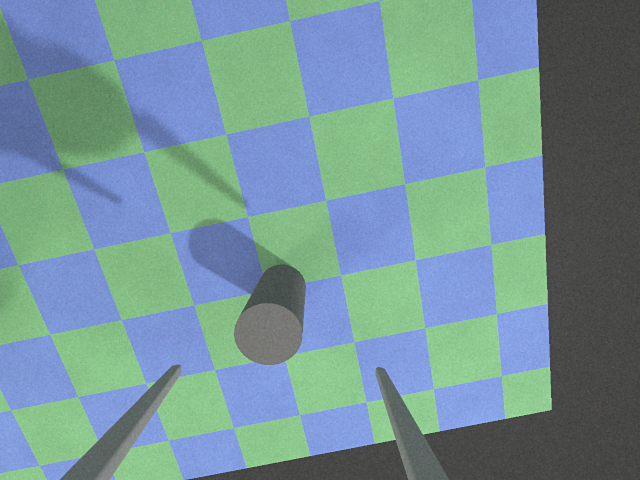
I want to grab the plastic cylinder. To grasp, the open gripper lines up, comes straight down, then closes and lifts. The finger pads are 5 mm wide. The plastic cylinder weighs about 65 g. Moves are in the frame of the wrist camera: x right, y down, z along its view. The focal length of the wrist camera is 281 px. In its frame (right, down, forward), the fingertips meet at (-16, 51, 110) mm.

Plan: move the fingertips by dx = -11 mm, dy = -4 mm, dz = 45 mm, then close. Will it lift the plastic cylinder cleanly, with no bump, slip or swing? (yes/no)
yes

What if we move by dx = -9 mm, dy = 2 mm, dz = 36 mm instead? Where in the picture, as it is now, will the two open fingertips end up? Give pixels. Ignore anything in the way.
(198, 341) and (344, 343)

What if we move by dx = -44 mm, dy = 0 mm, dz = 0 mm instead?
(69, 369) and (265, 371)

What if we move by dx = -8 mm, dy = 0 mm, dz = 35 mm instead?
(200, 337) and (347, 340)

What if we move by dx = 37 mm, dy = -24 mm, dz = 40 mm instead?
(287, 290) and (428, 292)
